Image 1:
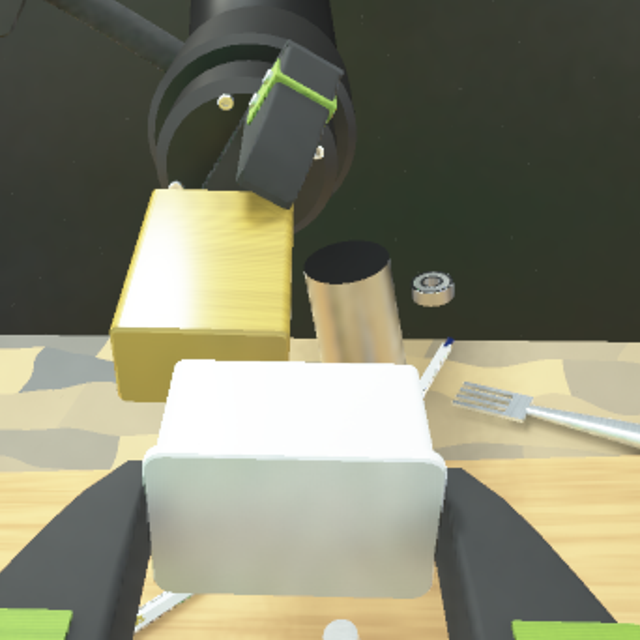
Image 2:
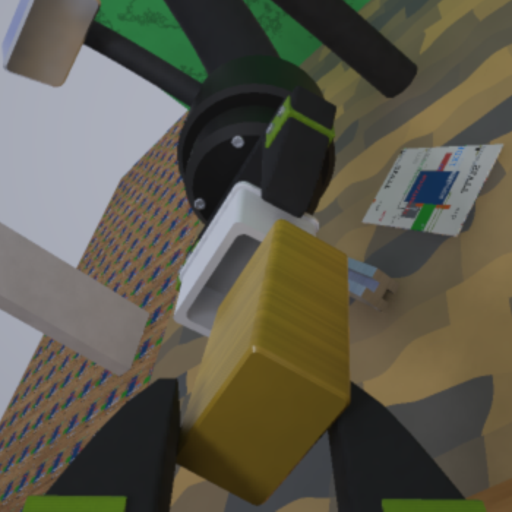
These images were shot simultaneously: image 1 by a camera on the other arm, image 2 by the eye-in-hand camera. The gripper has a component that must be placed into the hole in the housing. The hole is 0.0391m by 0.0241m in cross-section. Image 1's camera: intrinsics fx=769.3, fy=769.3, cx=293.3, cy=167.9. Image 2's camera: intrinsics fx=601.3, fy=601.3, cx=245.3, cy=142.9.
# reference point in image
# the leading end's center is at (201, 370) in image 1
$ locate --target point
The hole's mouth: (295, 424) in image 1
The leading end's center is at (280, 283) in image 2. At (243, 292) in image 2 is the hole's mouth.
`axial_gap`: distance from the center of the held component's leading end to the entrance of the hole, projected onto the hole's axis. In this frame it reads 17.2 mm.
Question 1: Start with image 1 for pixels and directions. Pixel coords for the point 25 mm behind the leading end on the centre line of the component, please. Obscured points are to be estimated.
(213, 292)
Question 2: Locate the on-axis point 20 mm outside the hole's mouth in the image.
(296, 355)
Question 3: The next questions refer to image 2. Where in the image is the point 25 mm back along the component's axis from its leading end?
(271, 342)
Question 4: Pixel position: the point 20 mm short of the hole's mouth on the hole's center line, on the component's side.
(239, 335)
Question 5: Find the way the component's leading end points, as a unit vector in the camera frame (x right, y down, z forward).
[0.15, -0.36, 0.92]
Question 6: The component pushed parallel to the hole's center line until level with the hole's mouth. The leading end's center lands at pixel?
(281, 249)
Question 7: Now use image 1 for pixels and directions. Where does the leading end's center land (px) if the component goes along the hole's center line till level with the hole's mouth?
(190, 429)
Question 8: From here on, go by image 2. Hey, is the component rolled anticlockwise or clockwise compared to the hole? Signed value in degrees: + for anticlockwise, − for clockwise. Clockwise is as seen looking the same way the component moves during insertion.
1
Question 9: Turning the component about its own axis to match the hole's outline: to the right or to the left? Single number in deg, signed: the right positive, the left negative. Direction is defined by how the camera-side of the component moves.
1
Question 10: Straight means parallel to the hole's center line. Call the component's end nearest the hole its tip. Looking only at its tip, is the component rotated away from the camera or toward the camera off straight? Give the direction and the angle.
Away from the camera, 3°
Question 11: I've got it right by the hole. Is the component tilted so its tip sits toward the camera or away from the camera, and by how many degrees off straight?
Tip away from the camera, 3°
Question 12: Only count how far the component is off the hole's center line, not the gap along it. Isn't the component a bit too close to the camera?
Yes
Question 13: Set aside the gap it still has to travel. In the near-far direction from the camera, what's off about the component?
It's too near the camera.
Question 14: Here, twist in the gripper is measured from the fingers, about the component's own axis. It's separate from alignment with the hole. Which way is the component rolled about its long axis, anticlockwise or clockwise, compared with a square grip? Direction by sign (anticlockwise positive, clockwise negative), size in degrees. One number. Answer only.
-29
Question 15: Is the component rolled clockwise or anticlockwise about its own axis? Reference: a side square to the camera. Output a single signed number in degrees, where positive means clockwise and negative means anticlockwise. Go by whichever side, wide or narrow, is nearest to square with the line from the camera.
22
